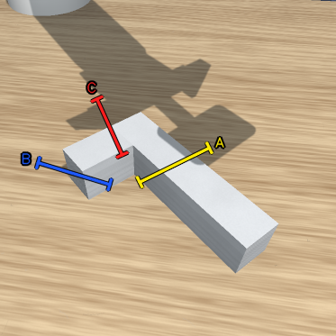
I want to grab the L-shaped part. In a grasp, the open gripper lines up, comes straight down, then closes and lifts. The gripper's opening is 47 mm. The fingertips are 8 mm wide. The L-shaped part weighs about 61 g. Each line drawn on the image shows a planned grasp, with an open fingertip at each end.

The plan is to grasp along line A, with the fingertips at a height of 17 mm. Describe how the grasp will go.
It's held firmly, and lifts cleanly.
